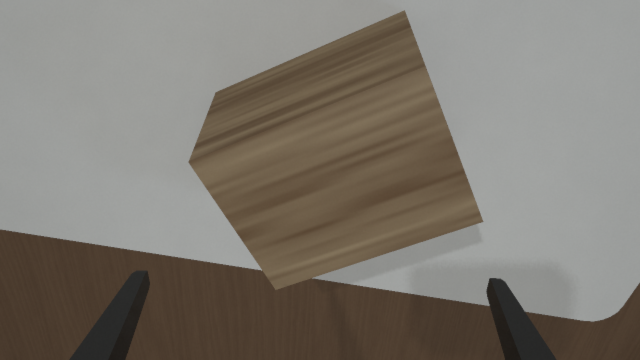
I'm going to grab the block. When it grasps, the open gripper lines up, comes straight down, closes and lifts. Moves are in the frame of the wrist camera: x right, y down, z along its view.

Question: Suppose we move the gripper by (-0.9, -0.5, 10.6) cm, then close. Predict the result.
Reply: It slips out as the fingers close.

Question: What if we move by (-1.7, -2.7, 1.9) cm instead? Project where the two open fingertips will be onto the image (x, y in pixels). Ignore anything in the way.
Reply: (97, 140) and (385, 147)

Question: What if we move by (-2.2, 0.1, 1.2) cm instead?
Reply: (61, 271) and (364, 278)

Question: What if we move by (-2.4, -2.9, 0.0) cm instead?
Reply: (21, 120) and (360, 127)

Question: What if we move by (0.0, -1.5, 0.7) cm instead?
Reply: (159, 193) and (477, 200)
